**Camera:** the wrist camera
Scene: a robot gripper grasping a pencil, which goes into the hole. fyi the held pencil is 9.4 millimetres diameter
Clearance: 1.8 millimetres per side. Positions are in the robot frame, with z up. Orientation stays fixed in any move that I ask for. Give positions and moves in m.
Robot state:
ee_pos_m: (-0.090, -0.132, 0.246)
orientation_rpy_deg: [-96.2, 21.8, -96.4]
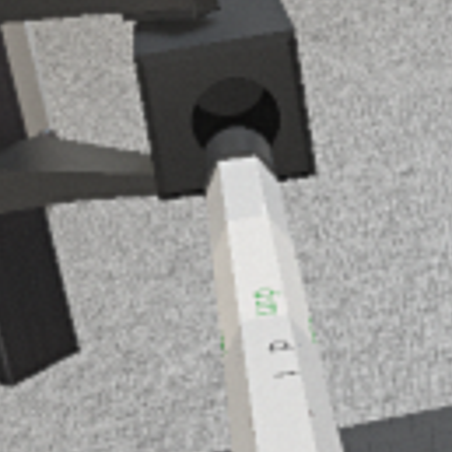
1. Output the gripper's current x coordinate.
-0.090
